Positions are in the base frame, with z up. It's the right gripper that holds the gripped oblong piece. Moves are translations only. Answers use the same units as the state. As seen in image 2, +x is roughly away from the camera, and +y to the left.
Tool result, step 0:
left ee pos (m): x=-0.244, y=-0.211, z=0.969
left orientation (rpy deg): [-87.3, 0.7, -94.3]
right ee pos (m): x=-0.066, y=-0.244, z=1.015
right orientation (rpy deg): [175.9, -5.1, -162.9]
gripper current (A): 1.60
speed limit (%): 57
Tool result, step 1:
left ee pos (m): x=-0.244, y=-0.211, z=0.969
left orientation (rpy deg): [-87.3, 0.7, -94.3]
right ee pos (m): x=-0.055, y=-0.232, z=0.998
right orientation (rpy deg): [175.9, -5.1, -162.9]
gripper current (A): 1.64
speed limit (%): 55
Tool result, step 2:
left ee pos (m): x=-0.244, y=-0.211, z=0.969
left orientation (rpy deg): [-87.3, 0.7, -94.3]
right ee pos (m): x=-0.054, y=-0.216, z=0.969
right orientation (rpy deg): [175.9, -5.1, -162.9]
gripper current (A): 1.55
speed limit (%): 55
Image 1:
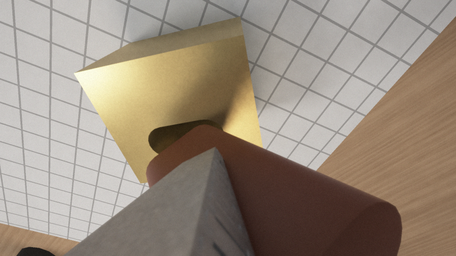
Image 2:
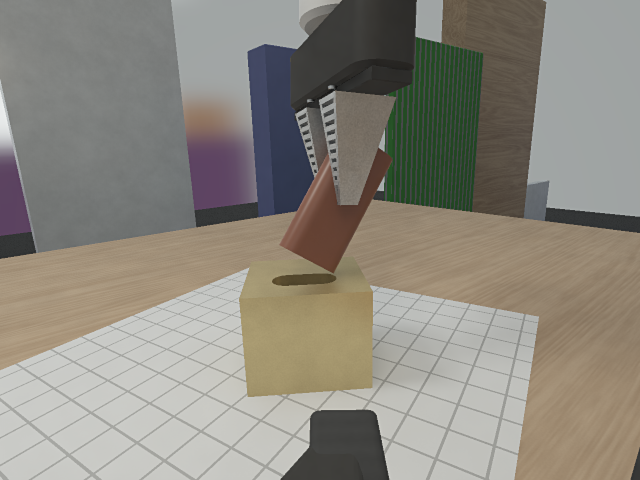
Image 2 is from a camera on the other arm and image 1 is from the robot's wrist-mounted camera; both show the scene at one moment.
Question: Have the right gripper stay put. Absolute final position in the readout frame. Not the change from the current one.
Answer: x=-0.054, y=-0.216, z=0.969
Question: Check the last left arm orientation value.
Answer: [-87.3, 0.7, -94.3]
